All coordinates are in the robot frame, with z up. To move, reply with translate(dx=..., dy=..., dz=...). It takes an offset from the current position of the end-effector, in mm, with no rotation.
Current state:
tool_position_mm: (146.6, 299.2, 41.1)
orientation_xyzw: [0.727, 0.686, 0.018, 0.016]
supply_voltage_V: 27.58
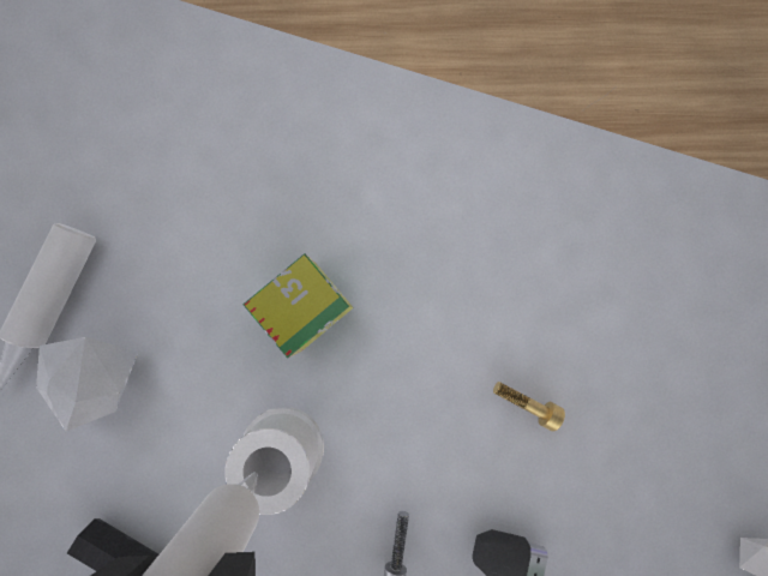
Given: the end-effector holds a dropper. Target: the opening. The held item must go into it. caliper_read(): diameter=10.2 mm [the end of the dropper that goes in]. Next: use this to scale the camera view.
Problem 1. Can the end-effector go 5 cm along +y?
translate(dx=0.0, dy=50.0, dz=0.0)
